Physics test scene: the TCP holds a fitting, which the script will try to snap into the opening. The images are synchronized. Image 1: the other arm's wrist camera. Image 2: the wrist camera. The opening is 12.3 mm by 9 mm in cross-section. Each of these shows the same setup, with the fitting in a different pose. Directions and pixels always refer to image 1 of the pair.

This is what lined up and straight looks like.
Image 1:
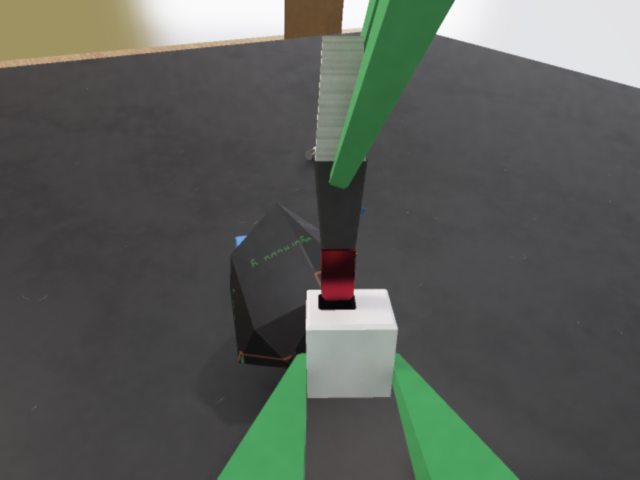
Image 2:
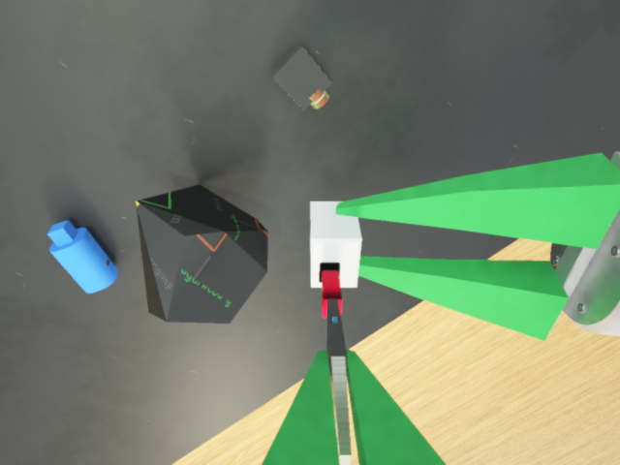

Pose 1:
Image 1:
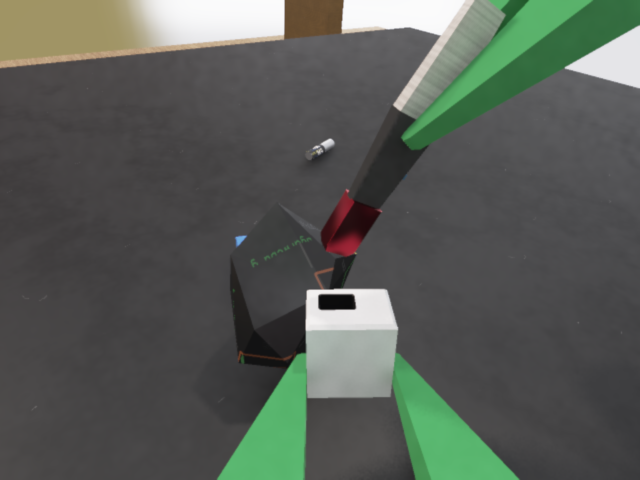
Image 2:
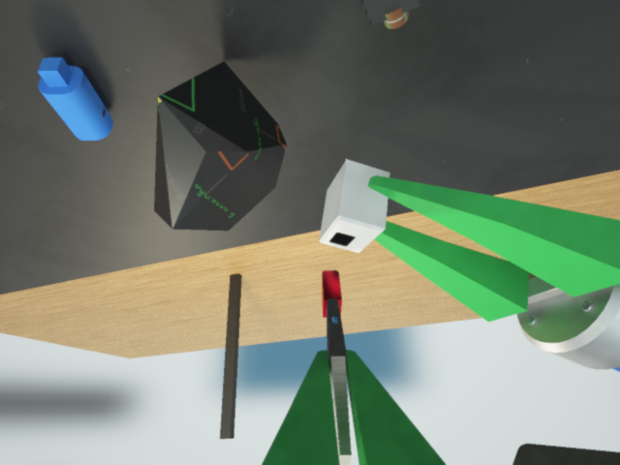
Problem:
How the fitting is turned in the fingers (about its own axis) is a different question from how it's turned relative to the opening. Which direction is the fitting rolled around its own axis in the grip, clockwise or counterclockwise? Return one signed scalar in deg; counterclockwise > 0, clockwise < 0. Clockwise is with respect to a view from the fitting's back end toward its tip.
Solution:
0.0
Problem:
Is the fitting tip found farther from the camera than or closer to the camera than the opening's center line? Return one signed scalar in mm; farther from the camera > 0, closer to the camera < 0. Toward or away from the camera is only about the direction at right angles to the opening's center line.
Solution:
2.8
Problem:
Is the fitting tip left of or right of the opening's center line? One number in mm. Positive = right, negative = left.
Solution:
-1.5
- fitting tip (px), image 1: (333, 248)
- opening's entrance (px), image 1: (336, 301)
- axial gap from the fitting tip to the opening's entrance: 19.3 mm

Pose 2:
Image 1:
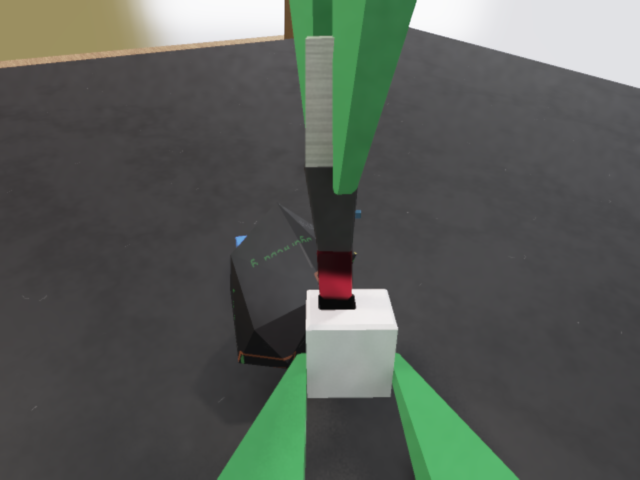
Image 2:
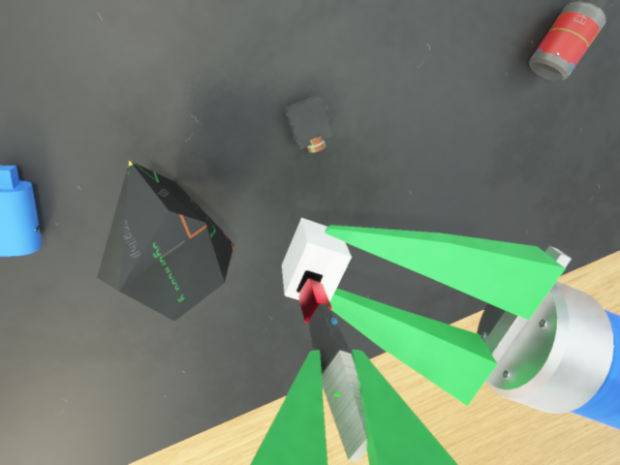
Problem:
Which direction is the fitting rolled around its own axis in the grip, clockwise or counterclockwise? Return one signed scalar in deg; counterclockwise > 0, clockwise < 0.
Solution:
-29.2
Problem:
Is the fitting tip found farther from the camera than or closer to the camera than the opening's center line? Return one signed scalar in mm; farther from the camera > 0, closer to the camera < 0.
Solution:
0.3
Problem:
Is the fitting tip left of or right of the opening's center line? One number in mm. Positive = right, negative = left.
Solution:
-0.2
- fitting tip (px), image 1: (336, 293)
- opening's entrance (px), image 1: (336, 301)
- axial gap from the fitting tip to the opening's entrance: 3.2 mm

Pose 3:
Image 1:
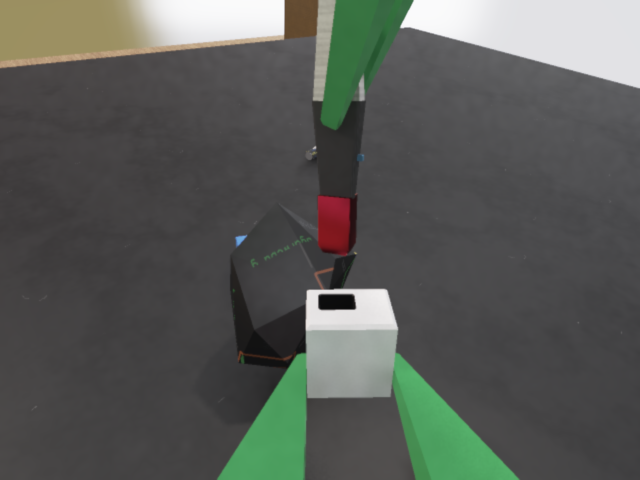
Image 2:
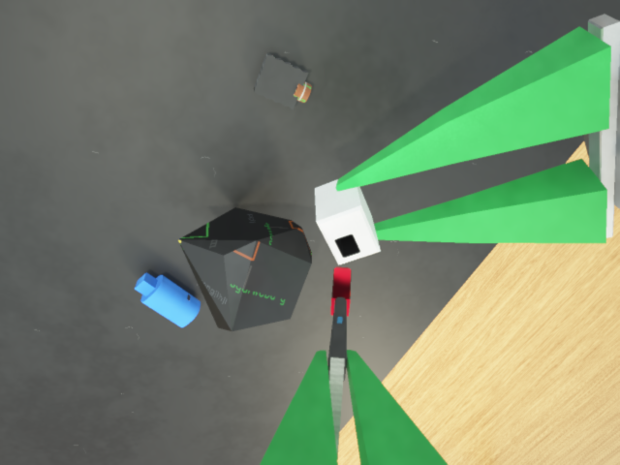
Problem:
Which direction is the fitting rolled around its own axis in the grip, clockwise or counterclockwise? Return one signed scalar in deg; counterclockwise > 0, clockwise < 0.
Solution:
0.2
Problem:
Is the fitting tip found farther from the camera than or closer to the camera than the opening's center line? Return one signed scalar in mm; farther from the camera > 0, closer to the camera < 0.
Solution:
4.3
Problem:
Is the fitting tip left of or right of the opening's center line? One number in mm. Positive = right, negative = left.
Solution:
-0.3
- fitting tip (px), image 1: (337, 251)
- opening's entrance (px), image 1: (336, 301)
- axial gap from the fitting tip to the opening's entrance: 17.6 mm
